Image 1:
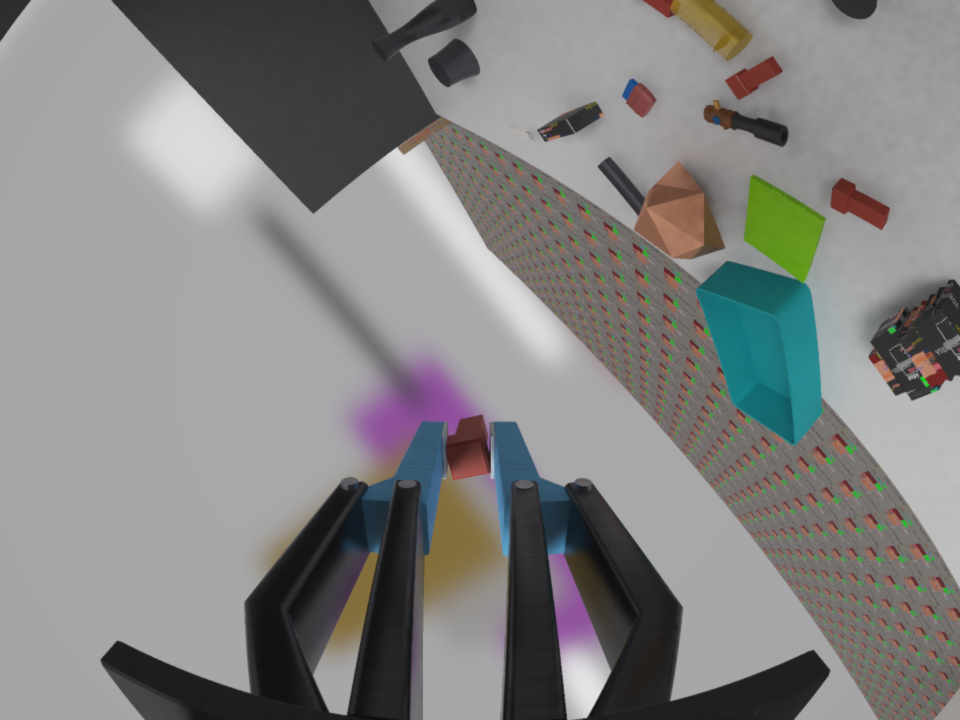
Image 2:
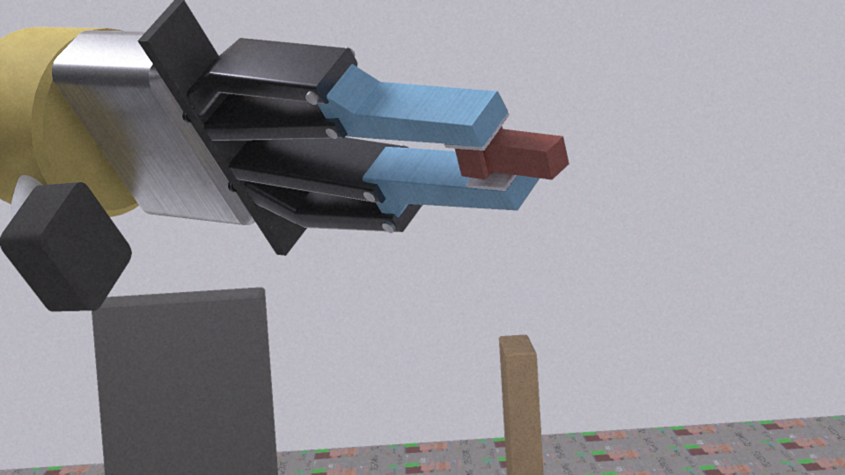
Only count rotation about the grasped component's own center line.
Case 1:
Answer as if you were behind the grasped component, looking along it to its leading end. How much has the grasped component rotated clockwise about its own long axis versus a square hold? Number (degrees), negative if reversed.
-14

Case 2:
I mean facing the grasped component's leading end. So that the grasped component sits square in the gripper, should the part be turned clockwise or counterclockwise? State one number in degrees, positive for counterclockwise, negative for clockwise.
14

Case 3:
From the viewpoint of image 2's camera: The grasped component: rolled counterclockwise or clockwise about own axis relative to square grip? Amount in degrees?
Clockwise, 14°

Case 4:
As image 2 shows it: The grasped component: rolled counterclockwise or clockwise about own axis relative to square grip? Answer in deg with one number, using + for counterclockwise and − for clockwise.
-14
